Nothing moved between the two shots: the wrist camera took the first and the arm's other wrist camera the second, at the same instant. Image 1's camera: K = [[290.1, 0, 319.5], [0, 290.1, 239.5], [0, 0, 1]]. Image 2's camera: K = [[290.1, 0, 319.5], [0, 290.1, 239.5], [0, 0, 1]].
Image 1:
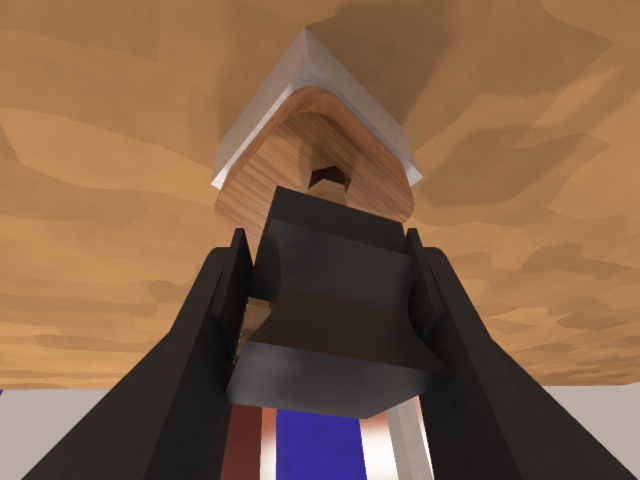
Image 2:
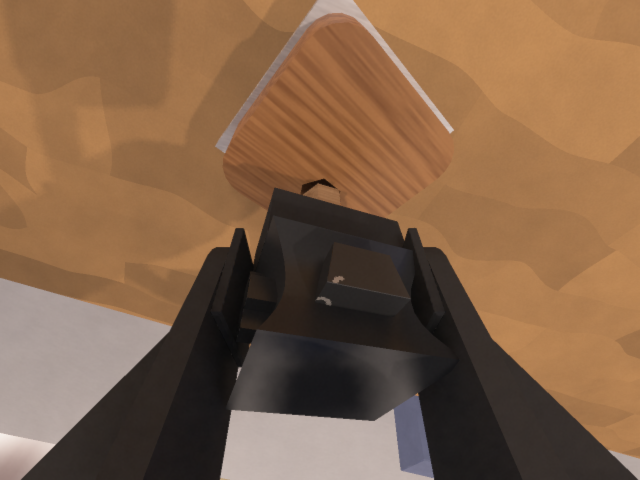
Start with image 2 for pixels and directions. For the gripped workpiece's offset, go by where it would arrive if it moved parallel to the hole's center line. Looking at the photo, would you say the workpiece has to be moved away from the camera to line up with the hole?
Yes
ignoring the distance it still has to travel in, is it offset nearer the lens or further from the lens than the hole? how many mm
nearer the lens, 1.4 mm
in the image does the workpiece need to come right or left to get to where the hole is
left
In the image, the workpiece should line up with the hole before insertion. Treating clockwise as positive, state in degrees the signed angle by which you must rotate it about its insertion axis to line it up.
+23°
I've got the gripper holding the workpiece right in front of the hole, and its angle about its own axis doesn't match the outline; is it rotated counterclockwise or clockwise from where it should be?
It's rotated 23° counterclockwise from where it should be.
